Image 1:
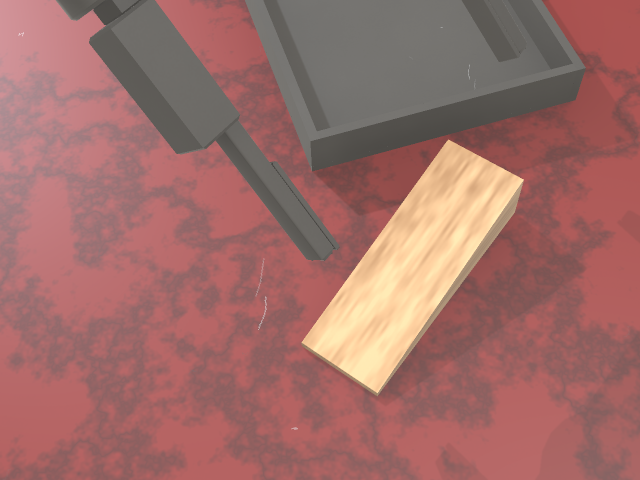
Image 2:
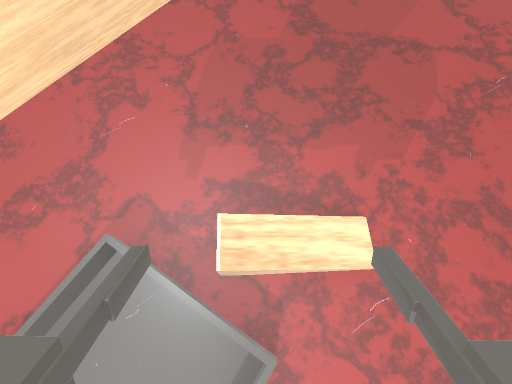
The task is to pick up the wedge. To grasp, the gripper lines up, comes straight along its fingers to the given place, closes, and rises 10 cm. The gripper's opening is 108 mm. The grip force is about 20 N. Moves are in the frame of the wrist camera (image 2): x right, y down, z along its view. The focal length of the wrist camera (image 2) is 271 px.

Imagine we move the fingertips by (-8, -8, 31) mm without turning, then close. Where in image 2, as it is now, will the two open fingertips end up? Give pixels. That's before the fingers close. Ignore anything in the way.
(156, 228) and (335, 229)

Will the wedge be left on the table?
Yes

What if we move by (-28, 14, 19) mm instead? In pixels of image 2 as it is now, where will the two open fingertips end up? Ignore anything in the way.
(113, 270) and (306, 271)

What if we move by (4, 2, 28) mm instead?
(175, 246) and (358, 247)

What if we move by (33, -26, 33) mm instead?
(225, 198) and (403, 198)
